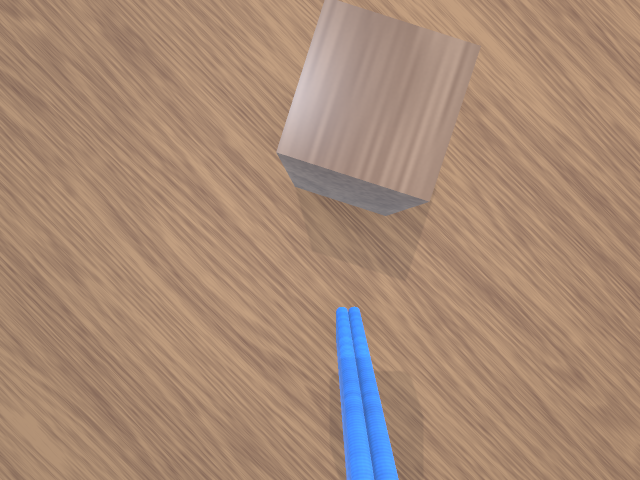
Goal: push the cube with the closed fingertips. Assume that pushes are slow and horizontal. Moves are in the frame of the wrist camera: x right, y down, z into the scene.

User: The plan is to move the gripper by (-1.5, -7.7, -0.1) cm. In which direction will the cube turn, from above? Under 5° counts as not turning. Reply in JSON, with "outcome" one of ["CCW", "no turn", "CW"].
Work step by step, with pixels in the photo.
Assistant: The push goes from (347, 322) to (310, 137).
In the photo, it goes mostly up.
The center of mass is at (363, 134). Projected to the push's height, it's at (356, 152).
The push's line passes left of the center of mass.
Pushing up, left of the center of mass, turns it clockwise.
Answer: {"outcome": "CW"}

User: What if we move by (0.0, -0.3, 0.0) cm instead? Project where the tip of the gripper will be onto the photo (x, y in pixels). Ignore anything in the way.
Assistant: (347, 314)

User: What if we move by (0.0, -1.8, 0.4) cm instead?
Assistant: (346, 278)

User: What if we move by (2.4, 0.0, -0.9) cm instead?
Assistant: (414, 331)
